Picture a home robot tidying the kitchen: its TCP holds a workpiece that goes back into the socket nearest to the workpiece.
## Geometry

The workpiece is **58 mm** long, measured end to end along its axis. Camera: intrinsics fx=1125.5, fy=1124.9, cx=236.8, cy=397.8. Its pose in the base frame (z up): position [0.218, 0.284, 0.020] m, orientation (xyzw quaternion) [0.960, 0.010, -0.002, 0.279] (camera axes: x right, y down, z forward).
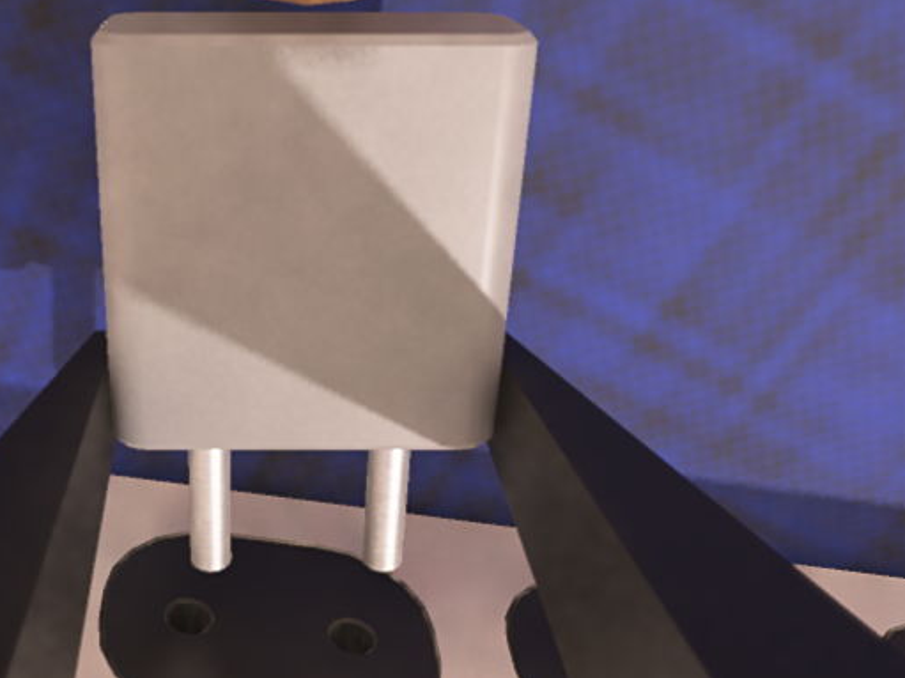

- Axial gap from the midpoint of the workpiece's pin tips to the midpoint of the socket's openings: 9 mm
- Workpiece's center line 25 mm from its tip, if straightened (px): (342, 373)
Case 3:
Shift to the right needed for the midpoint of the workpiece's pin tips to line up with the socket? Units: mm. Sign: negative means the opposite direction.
-1
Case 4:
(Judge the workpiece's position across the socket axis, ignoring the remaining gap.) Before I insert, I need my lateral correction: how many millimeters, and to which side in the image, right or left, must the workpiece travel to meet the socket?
1 mm, left
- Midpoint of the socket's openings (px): (271, 625)
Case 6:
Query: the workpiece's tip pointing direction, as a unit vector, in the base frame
[0.02, -0.99, 0.11]
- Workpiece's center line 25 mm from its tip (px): (302, 357)
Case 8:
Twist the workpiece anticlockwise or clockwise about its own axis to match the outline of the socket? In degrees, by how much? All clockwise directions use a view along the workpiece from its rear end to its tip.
0°
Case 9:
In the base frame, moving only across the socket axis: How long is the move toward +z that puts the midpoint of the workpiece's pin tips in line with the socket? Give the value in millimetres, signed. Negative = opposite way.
+1
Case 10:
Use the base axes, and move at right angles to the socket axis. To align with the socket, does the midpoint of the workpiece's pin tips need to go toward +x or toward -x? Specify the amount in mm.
1 mm -x
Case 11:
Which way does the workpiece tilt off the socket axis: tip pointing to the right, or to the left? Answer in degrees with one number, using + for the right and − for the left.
+10
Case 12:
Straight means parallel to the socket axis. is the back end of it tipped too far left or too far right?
left
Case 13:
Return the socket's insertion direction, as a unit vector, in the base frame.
[-0.14, -0.99, 0.00]
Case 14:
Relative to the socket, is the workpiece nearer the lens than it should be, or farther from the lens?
Farther
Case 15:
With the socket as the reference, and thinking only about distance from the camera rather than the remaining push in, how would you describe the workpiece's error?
Further from the camera than the target
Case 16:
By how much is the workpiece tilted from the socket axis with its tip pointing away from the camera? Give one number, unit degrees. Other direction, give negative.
-5
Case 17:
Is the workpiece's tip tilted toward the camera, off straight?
Yes.
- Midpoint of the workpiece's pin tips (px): (296, 563)
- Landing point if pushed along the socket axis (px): (282, 620)
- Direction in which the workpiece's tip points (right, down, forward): [0.00, 0.90, 0.44]
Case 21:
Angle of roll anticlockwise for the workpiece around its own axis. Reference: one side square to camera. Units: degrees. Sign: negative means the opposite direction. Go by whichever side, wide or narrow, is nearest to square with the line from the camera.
+4
